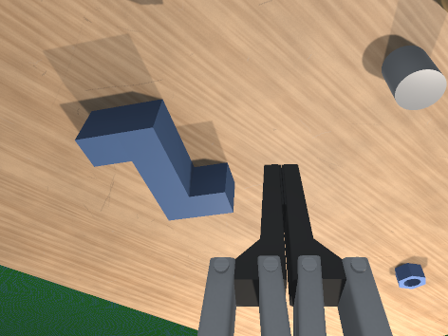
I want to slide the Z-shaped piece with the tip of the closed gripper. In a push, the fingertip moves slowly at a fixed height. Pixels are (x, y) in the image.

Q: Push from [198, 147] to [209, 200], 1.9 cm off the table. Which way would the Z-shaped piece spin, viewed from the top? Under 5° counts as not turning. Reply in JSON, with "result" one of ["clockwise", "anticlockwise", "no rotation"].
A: {"result": "clockwise"}
